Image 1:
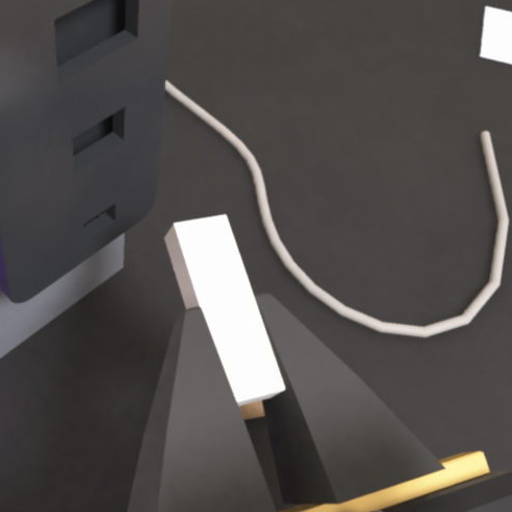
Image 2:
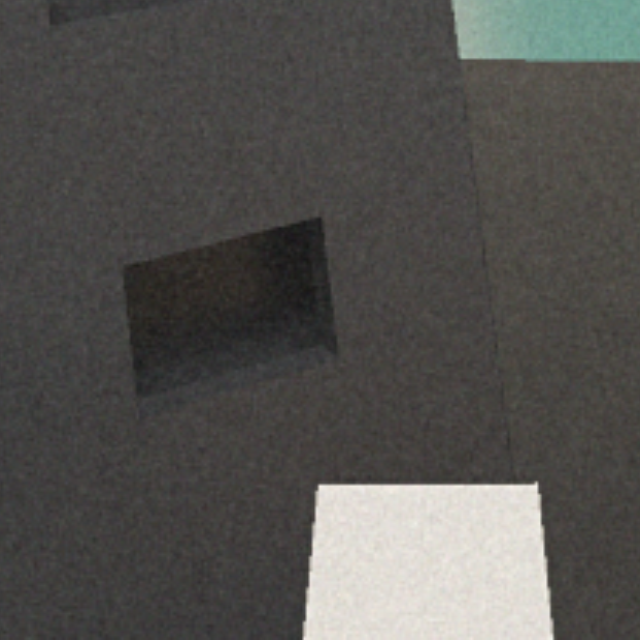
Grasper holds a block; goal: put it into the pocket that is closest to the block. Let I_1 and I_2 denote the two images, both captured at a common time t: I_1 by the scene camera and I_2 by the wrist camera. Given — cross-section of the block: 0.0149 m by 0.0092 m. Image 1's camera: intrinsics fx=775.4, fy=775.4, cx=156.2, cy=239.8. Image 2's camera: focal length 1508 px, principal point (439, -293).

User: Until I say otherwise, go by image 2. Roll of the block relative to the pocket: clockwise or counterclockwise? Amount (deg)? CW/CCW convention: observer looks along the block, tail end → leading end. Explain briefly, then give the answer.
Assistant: Across its leading end, its midline runs from (319, 540) to (536, 539)
Matched to the pocket, that would run from (320, 547) to (536, 533)
So it's rolled about 4° clockwise
=> clockwise, 4°
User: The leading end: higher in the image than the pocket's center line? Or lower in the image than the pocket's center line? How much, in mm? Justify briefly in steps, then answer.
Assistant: Leading end at (428, 540), pocket at (233, 314)
Gap along the axis ≈ 35.0 mm
Pushed straight in, it lands at (268, 387)
Its miss has a component of 77.6 px toward the bottom of the picture
Scale that way ≈ 11.74 px/mm
Offset = 77.6 / 11.74 = 6.6 mm
=> lower, 6.6 mm
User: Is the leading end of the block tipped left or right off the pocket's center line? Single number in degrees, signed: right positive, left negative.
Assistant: 22
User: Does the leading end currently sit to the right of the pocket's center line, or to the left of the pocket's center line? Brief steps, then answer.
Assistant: Leading end at (428, 540), pocket at (233, 314)
Gap along the axis ≈ 35.0 mm
Pushed straight in, it lands at (268, 387)
Its miss has a component of 36.8 px right
Scale that way ≈ 10.87 px/mm
Offset = 36.8 / 10.87 = 3.4 mm
=> right
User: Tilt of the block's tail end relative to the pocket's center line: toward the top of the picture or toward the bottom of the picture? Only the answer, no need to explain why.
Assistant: down
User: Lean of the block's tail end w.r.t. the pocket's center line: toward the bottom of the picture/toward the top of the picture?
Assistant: down
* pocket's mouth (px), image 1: (99, 139)
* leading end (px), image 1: (194, 225)
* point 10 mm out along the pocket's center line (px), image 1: (124, 159)
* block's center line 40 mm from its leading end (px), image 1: (242, 371)
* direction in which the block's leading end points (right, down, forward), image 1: [-0.28, -0.91, 0.32]
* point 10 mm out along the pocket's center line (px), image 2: (268, 345)
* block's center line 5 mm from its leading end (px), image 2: (428, 598)
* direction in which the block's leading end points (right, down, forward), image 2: [-0.01, -0.23, 0.97]
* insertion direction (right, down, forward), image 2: [-0.41, 0.11, 0.90]
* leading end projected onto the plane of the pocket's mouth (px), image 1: (105, 153)
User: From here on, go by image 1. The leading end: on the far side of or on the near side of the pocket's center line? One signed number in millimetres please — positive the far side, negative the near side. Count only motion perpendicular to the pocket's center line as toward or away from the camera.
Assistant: 7.2
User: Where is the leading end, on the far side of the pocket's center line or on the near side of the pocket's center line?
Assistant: far side
